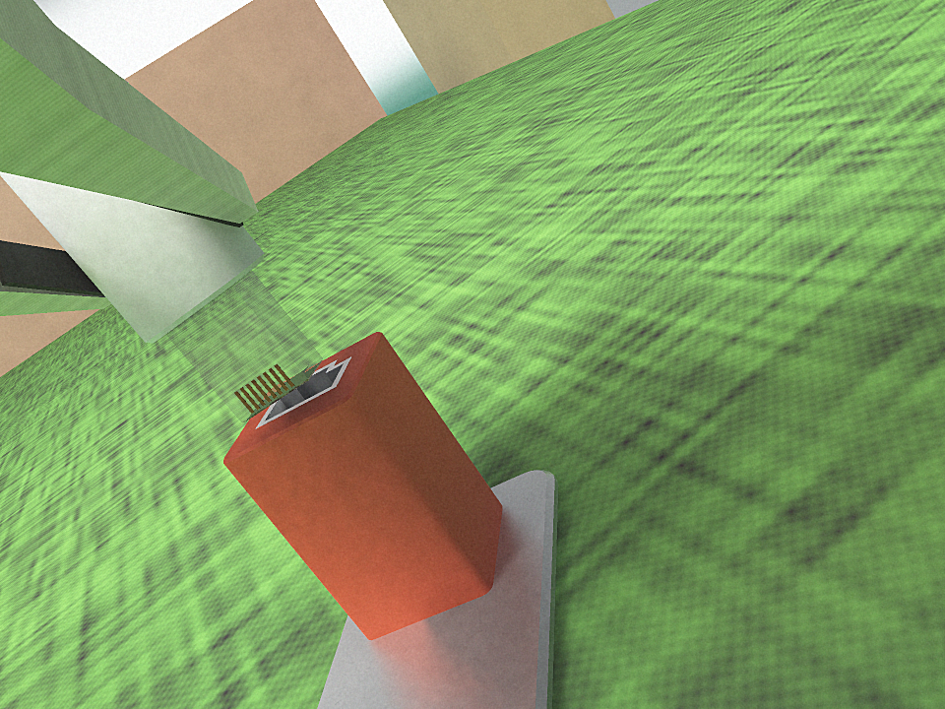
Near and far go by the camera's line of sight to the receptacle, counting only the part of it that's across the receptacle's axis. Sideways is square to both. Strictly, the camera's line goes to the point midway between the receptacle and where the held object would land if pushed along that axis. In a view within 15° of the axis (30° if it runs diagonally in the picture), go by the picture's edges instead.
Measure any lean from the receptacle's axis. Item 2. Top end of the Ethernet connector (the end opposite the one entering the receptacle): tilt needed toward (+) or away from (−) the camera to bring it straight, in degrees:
5.0°
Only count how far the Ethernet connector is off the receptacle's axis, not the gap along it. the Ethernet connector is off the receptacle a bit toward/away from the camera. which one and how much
toward, 8.5 mm
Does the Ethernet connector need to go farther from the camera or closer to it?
Farther from the camera, by 8.5 mm.
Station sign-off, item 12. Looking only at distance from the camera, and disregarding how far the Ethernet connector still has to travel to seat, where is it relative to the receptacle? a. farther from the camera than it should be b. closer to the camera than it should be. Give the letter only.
b
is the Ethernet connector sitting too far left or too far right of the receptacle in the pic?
too far left
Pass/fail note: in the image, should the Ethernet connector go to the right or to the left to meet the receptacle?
To the right
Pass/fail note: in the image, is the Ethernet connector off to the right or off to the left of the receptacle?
Off to the left
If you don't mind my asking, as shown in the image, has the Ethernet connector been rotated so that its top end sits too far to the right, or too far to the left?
Its top end sits 2.4° too far to the left.
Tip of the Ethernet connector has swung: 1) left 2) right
2
